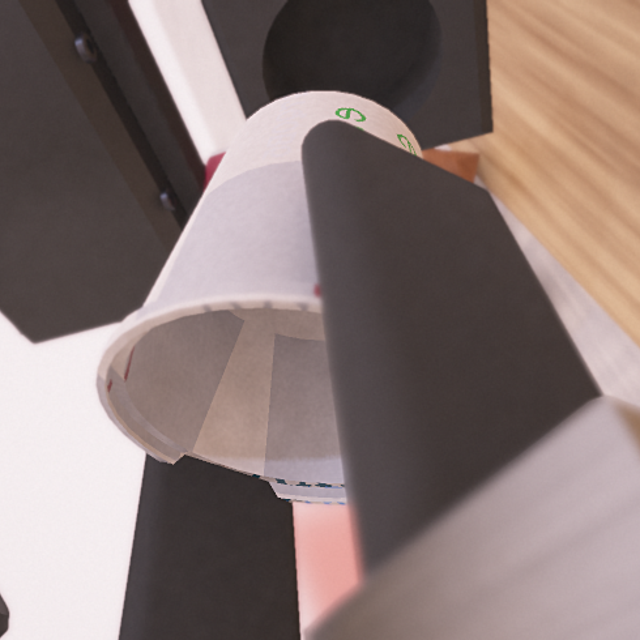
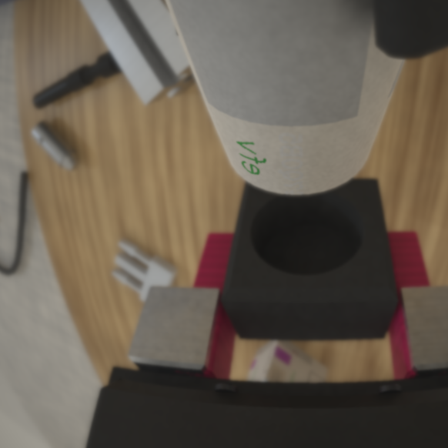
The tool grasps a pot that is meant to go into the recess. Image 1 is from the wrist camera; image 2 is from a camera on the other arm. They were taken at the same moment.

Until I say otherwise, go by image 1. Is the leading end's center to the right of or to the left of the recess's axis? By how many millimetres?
5.4 mm left
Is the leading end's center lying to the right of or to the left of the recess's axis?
Left
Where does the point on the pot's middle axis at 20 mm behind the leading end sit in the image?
[308, 288]
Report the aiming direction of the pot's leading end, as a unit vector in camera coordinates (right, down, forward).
[0.15, -0.81, 0.56]
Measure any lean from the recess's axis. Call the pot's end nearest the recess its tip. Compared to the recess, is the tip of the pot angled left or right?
Right.
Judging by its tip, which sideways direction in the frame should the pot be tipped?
Left
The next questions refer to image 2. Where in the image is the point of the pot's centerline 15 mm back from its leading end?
[297, 74]
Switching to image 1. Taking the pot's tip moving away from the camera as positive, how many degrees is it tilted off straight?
-3°
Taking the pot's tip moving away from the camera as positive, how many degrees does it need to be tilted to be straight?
3°
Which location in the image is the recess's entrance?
[350, 66]
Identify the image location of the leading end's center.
[322, 181]
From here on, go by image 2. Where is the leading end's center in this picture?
[298, 140]
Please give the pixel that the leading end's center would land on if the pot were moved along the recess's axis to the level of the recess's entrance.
[304, 243]
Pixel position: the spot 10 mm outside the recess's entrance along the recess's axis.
[305, 200]
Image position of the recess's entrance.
[307, 227]
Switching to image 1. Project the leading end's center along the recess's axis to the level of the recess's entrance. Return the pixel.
[319, 73]
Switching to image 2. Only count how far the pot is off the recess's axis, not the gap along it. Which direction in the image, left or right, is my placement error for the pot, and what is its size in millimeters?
Left, 0.9 mm
